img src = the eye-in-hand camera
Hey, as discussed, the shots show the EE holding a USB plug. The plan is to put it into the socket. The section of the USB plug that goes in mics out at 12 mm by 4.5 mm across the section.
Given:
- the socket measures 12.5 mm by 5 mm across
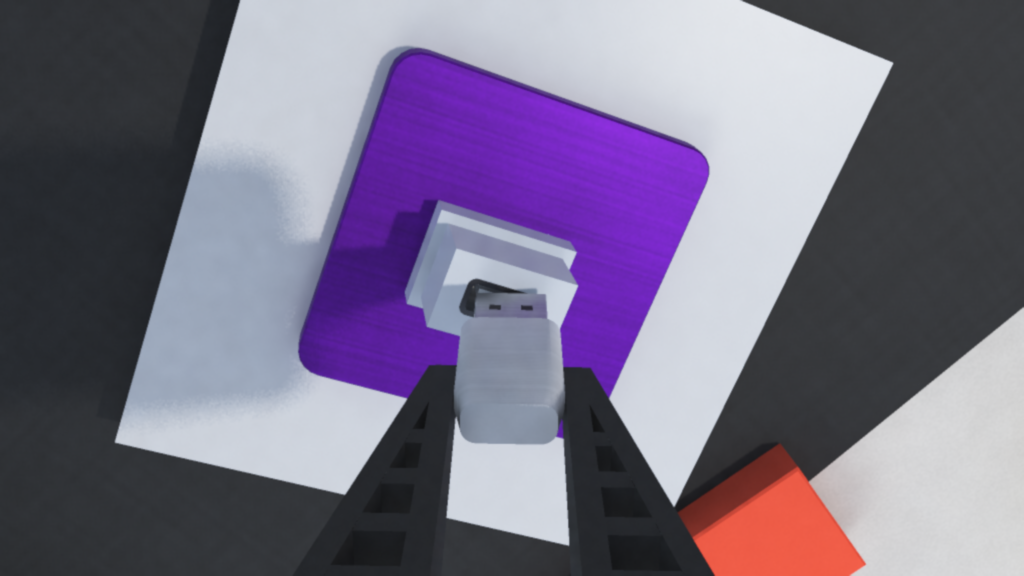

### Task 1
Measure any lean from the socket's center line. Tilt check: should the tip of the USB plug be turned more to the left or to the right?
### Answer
left
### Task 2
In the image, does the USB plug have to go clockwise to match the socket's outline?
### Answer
Yes.
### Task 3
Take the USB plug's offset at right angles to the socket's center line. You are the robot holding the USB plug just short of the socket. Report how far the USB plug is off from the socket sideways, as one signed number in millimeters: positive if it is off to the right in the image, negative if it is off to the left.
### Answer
+1 mm
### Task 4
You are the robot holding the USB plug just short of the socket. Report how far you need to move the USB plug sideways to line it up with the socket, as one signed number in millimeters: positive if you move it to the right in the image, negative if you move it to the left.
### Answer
-1 mm
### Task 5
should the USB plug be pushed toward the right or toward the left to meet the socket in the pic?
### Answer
toward the left
